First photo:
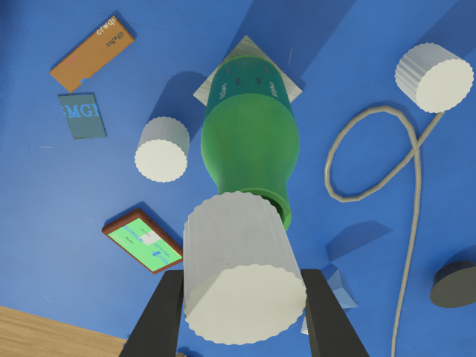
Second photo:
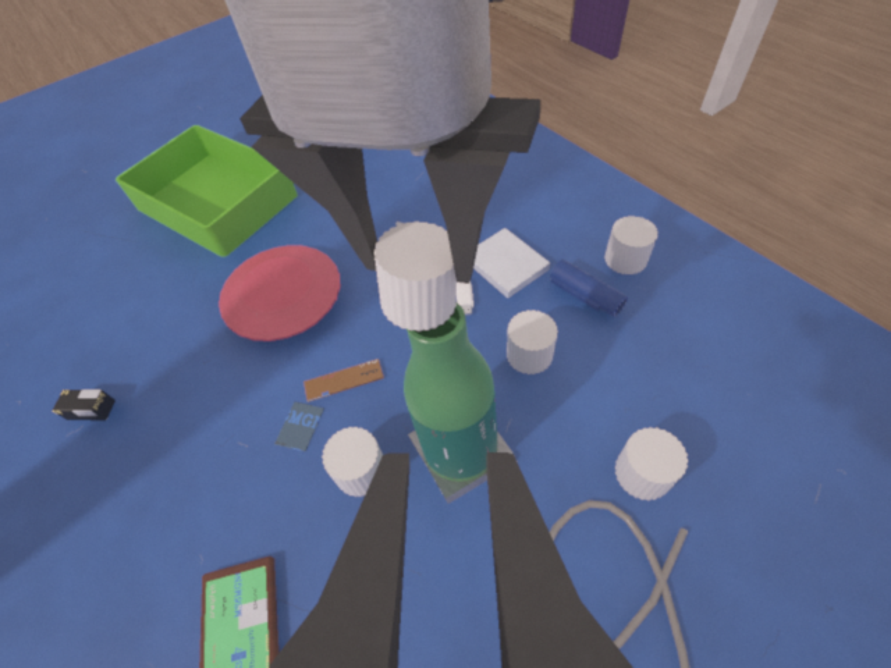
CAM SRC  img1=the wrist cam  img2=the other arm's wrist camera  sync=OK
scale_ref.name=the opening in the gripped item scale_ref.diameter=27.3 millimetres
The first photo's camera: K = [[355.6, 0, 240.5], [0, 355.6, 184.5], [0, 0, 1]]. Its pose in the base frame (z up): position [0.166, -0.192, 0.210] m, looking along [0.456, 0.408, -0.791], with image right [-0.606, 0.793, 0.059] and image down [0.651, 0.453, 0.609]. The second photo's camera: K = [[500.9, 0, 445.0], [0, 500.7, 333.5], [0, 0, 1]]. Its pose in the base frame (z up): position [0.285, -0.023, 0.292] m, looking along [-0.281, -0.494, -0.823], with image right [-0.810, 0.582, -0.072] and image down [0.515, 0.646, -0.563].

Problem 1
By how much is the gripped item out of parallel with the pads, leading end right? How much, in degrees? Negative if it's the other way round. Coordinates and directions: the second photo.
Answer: -8
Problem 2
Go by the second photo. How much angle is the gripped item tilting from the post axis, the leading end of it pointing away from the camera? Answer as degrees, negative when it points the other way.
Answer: 3
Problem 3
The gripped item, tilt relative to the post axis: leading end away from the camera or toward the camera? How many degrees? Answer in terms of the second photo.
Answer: Away, 3°
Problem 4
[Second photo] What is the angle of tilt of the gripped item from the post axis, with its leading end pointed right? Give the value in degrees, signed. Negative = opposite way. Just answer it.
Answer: -7
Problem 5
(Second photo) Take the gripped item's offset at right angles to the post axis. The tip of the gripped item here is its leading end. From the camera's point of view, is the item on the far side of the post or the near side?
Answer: The far side
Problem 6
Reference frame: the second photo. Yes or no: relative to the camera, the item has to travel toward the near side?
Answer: Yes
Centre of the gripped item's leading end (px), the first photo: (233, 231)
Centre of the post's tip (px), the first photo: (253, 219)
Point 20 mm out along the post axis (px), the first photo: (255, 264)
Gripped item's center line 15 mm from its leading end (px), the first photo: (239, 266)
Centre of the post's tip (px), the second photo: (435, 318)
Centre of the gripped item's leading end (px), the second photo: (418, 300)
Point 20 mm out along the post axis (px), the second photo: (428, 285)
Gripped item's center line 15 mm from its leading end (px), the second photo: (417, 276)
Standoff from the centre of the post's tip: 8 mm
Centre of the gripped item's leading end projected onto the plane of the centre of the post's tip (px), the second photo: (421, 312)
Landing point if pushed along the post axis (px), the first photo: (233, 215)
